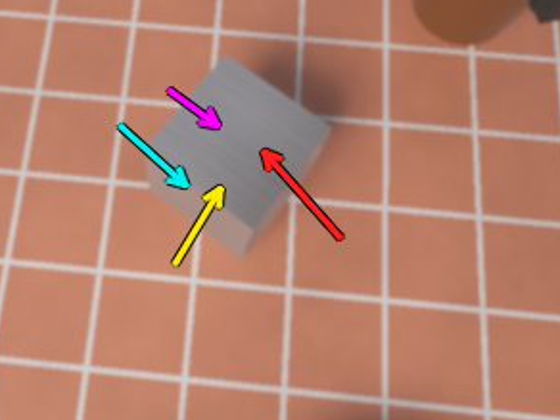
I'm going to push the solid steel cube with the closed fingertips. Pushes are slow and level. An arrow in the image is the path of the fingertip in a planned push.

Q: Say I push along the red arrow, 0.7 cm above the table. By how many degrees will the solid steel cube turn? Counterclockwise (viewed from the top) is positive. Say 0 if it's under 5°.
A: 42
